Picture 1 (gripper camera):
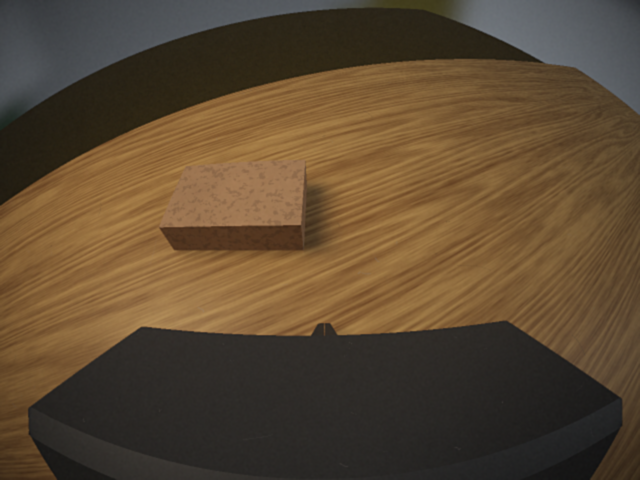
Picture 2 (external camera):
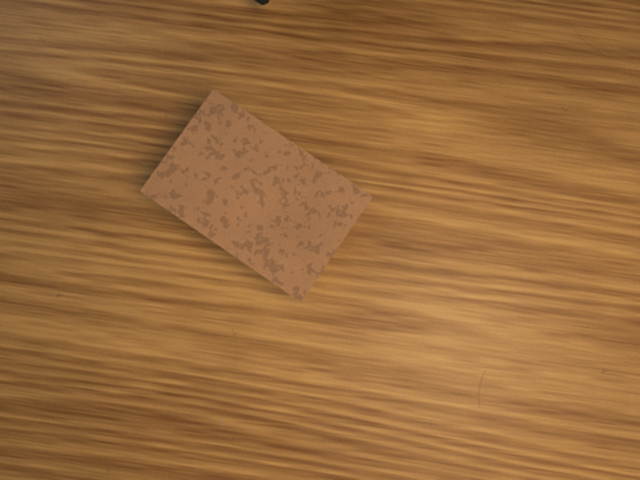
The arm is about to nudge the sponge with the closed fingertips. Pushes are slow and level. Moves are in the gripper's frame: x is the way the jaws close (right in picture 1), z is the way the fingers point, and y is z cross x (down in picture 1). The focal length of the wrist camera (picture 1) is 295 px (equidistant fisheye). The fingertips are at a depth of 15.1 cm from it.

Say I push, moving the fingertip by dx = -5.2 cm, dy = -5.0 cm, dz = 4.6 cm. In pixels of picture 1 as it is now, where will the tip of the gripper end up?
(243, 227)

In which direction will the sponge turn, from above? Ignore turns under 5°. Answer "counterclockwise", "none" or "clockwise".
none

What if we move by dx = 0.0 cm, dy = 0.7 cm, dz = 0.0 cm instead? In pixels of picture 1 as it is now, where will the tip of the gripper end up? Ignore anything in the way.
(323, 338)
